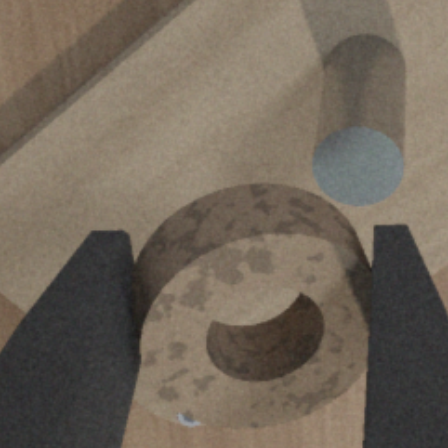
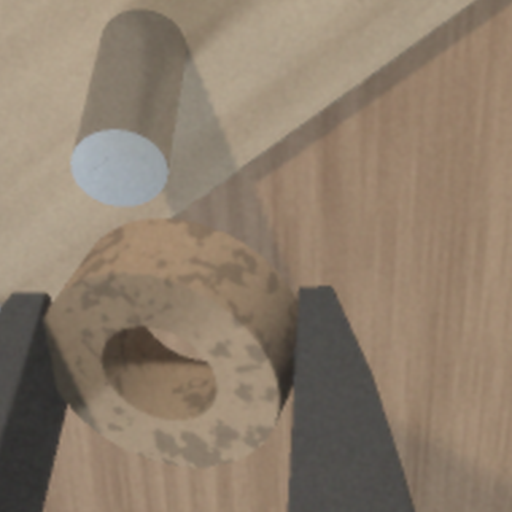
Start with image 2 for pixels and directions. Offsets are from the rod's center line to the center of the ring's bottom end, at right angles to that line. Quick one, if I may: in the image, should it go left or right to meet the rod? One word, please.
left
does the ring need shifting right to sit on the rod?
no
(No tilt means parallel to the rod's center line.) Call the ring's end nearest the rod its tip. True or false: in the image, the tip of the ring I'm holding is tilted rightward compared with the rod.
True
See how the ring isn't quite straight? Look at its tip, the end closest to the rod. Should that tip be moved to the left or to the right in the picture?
Left
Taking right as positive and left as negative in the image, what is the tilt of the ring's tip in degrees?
16°
